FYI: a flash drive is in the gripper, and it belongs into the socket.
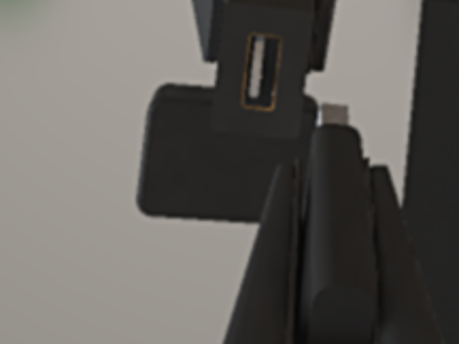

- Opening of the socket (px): (261, 71)
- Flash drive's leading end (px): (330, 139)
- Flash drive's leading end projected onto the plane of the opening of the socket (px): (329, 126)
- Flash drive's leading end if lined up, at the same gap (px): (260, 83)

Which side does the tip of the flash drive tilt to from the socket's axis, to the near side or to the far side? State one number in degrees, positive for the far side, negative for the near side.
2

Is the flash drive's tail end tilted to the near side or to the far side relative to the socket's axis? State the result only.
Near side

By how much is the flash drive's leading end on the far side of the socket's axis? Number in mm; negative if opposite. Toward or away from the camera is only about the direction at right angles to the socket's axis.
9.0

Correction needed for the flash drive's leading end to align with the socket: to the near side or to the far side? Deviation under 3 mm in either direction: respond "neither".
Near side

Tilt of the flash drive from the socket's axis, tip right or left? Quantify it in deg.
0°

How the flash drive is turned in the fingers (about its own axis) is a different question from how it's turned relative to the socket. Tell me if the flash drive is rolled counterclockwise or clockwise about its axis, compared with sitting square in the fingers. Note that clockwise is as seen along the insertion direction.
Clockwise
